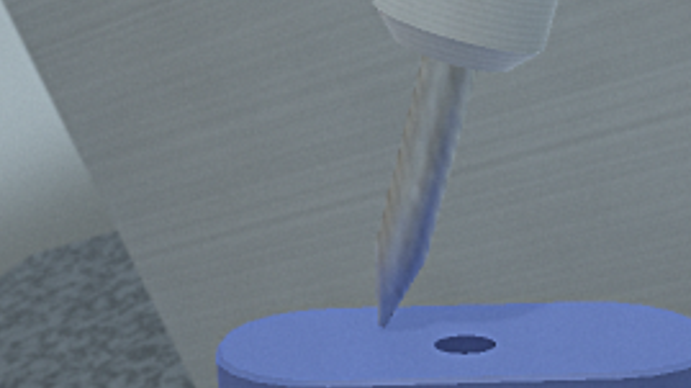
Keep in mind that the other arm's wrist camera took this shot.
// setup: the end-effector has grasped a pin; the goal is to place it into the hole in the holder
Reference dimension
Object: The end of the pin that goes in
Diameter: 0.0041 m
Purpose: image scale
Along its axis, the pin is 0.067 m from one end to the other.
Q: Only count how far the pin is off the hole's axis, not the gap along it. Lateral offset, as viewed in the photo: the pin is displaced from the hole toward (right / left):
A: Left

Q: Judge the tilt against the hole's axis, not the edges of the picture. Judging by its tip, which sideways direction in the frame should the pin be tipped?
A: Right

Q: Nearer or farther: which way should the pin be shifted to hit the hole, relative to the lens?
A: Nearer

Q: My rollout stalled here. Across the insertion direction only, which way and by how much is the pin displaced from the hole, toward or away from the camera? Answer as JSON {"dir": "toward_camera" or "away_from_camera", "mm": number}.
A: {"dir": "away_from_camera", "mm": 4}

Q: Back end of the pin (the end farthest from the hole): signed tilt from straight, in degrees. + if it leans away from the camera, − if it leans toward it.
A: -4°
